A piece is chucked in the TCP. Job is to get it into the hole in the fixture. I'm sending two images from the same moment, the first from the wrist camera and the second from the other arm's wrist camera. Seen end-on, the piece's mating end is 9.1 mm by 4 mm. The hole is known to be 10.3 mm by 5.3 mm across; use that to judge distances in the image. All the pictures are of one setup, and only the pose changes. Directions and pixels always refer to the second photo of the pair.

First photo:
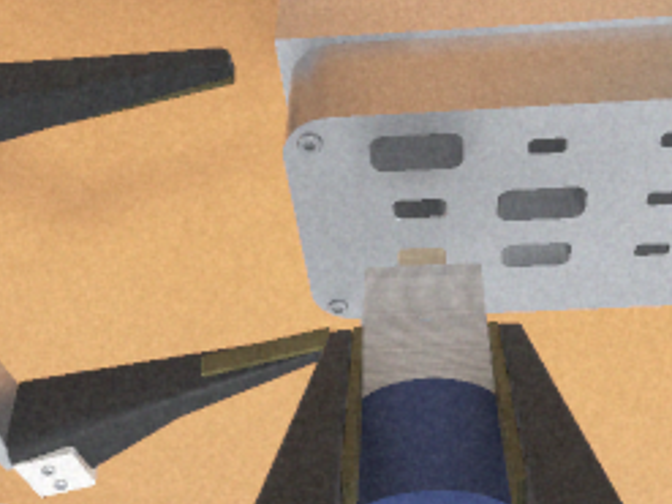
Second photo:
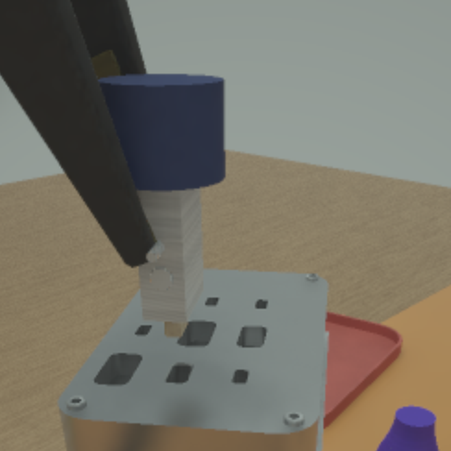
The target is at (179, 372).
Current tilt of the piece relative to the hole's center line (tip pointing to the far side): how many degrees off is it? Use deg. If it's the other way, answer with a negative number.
0
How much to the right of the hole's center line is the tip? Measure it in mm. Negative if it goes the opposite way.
0
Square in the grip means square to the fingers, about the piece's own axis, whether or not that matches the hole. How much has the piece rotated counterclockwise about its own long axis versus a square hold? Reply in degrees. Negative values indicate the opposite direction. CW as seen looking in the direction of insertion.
0

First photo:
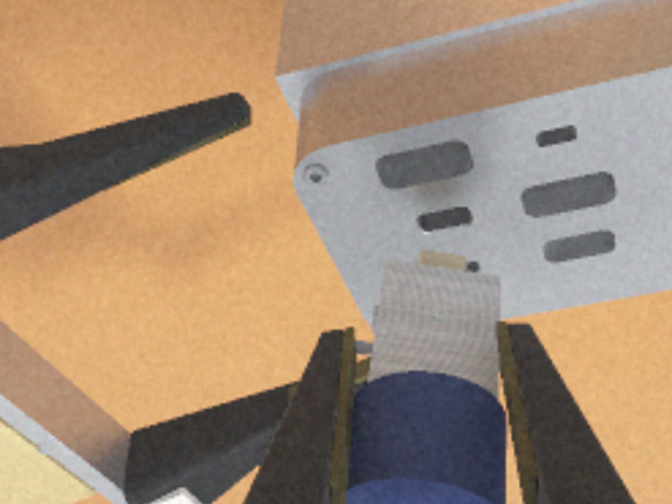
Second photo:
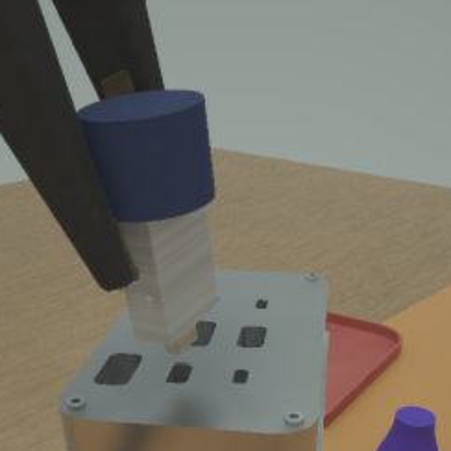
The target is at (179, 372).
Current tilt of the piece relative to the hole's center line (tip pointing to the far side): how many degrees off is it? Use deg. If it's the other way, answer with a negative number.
4
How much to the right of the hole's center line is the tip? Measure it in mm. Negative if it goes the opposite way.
1
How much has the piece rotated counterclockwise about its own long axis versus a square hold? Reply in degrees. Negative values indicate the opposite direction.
-9

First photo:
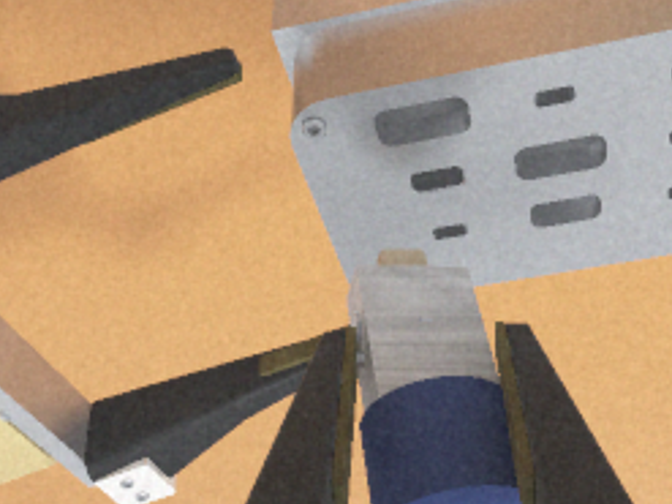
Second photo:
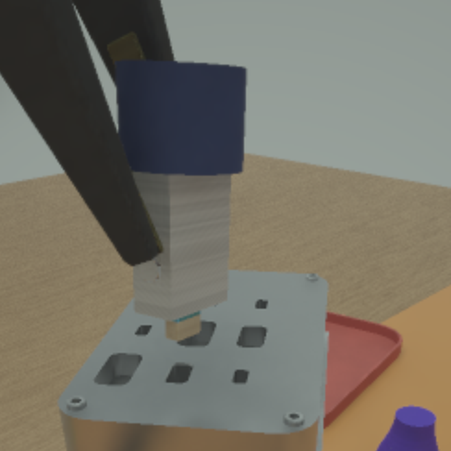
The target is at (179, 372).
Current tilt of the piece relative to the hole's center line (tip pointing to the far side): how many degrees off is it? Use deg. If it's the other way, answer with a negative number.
-6
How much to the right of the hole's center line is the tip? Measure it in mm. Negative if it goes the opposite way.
1
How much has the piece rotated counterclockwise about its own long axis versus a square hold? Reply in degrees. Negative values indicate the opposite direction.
-16

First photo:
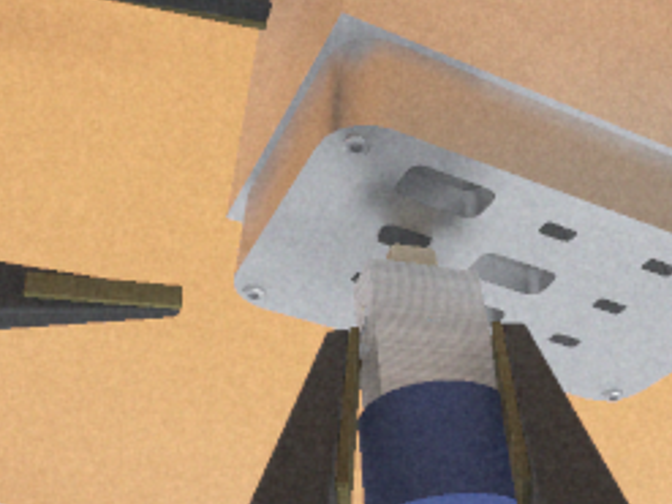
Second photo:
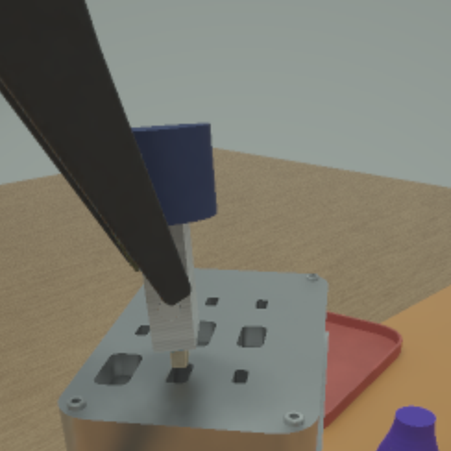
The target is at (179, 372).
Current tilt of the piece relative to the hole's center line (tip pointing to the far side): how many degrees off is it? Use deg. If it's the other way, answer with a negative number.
-6
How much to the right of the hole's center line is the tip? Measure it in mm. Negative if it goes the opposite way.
1
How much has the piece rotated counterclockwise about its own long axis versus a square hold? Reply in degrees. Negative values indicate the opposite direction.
-21

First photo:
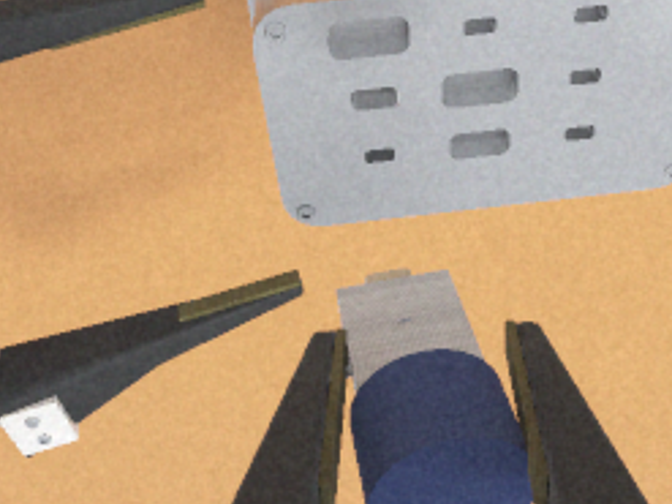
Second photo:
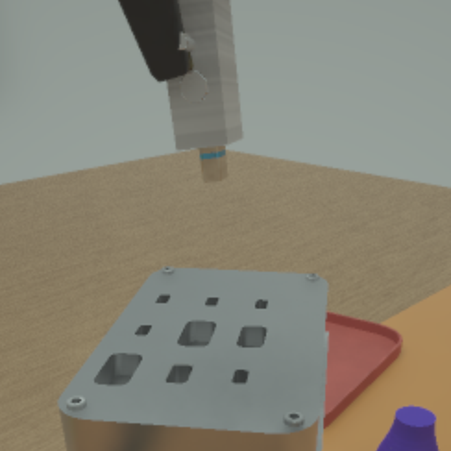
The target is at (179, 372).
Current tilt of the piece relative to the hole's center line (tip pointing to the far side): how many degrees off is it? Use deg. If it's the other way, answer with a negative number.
-7
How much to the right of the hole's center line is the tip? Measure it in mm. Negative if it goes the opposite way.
10
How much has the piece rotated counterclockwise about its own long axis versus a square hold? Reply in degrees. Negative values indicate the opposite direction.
1
